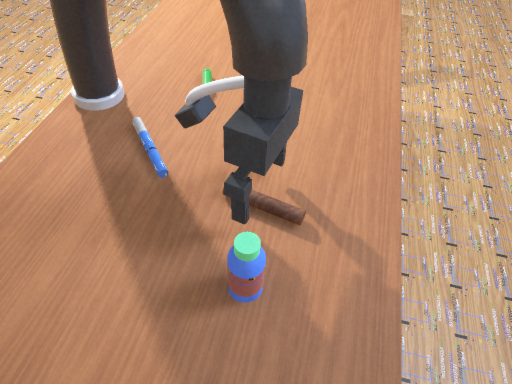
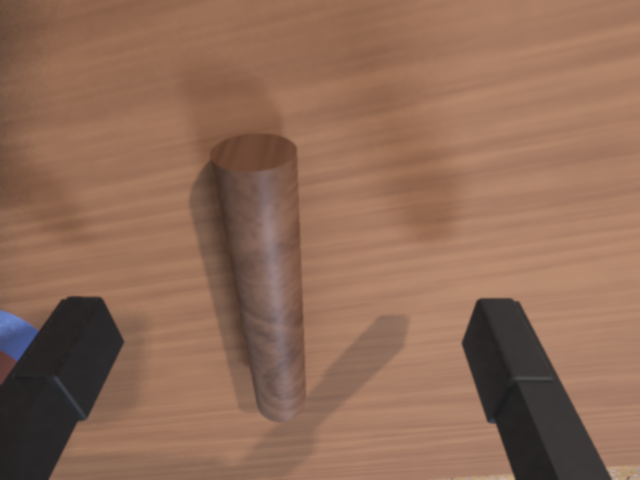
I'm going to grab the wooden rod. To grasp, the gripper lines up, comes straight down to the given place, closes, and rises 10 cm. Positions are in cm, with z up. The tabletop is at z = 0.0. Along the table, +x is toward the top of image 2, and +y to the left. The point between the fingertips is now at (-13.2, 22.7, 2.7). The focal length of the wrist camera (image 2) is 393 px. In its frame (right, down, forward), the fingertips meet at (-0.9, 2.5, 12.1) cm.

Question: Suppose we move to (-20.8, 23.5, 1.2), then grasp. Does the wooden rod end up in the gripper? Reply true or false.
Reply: true

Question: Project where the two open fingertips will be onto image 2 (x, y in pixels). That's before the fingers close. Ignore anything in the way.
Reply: (165, 403) and (402, 405)

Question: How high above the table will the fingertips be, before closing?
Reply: 1.2 cm

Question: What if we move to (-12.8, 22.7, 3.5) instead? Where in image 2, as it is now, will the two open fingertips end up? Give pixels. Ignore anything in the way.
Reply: (99, 334) and (478, 336)

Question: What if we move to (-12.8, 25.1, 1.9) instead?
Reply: (48, 292) and (389, 293)

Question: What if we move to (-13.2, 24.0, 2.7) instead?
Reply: (75, 320) and (427, 321)

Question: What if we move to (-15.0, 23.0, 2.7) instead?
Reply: (125, 355) and (448, 357)

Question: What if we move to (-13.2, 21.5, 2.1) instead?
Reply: (161, 306) and (502, 308)
